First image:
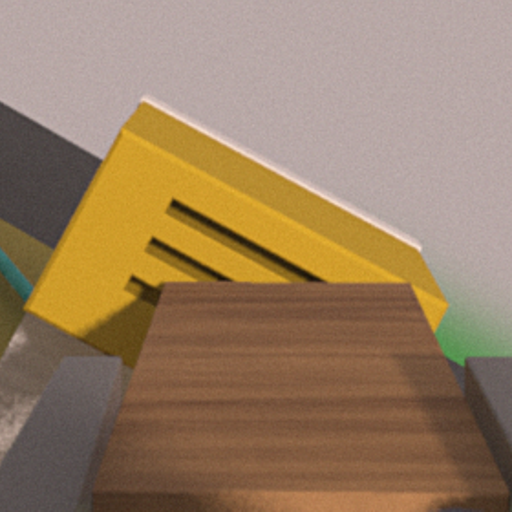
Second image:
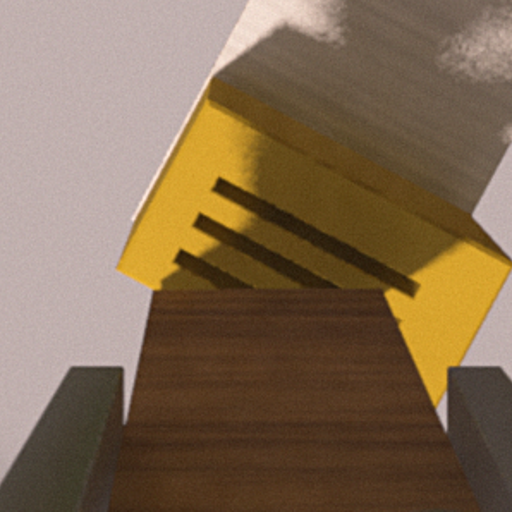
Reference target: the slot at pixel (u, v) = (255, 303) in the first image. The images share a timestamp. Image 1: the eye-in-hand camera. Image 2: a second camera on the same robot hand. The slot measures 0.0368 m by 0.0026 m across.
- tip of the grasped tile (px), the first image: [287, 288]
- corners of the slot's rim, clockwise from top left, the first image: [151, 236], [367, 354], [359, 369], [143, 252]
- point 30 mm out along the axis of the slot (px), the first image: [254, 374]
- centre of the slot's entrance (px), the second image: [297, 273]
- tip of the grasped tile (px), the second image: [267, 294]
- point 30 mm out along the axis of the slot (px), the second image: [310, 340]
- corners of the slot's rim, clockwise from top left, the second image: [199, 212], [402, 320], [394, 334], [192, 226]
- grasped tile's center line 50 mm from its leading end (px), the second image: [285, 443]
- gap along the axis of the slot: 2.1 mm
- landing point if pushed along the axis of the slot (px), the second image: [267, 290]
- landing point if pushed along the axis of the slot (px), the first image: [287, 284]

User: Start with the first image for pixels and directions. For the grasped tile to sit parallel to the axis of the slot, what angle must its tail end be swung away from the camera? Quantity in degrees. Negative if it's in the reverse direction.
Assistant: +1.2

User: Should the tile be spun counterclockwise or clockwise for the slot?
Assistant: Clockwise

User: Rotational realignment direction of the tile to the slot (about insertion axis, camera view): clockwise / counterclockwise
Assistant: clockwise

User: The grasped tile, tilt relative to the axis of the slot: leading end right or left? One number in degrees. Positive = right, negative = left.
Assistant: +0.5

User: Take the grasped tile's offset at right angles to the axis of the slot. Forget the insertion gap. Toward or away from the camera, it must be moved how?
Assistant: Away from the camera

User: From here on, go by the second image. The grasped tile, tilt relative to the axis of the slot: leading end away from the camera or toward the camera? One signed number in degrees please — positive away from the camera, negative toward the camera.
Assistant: -1.3

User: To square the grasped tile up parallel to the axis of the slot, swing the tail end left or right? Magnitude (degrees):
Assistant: left, 0.4°

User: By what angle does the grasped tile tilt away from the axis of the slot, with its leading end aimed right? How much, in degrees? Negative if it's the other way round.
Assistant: -0.4
